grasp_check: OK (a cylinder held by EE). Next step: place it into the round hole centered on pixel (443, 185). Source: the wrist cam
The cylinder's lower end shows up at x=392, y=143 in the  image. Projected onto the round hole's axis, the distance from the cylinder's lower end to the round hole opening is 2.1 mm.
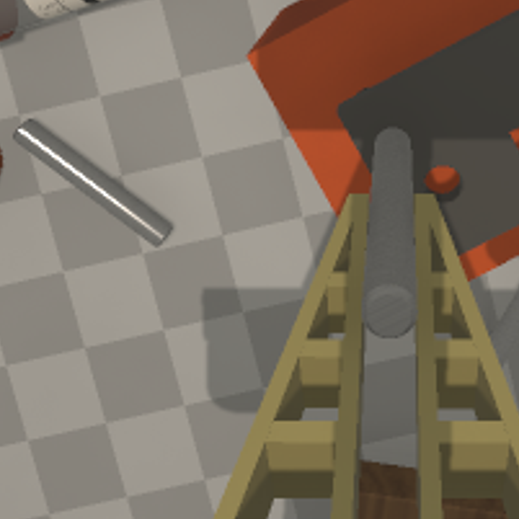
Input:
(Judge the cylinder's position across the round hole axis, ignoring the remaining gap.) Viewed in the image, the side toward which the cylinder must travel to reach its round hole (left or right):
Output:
Right
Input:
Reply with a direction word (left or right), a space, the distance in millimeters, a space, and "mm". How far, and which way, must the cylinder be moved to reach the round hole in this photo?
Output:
right 11 mm
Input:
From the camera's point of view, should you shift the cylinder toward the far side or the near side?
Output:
The far side
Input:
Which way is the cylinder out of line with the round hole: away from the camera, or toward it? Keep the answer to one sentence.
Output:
It is out of line toward the camera.
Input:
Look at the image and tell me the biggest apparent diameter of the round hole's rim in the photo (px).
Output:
38
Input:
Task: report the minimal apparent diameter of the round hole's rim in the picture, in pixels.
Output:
37
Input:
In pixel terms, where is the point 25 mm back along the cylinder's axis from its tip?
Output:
x=391, y=197
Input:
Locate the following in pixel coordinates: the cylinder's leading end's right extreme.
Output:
x=406, y=143
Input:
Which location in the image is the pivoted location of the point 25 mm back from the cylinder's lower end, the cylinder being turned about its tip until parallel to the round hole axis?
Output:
x=391, y=197
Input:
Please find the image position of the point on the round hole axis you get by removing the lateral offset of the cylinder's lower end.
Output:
x=443, y=189
